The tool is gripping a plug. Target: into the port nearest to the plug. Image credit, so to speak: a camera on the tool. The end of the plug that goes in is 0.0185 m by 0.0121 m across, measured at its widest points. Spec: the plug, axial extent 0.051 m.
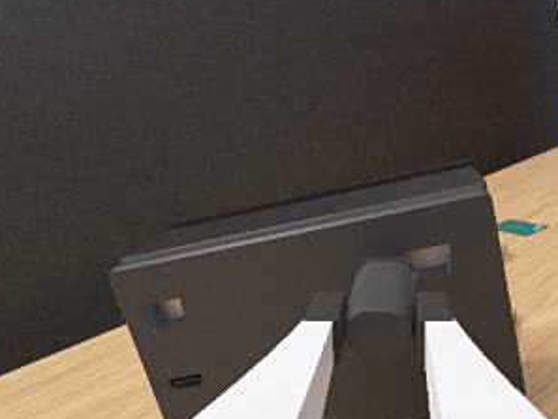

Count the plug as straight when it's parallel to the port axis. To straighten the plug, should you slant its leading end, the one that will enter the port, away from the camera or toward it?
away
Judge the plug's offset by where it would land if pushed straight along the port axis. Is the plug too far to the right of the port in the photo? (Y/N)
N
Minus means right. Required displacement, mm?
-17.6 mm
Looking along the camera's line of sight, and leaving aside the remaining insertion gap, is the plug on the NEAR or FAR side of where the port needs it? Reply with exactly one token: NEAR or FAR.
FAR
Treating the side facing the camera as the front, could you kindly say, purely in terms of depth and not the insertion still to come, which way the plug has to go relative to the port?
Toward the front
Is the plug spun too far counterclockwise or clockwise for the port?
Clockwise
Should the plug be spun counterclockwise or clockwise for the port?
Counterclockwise
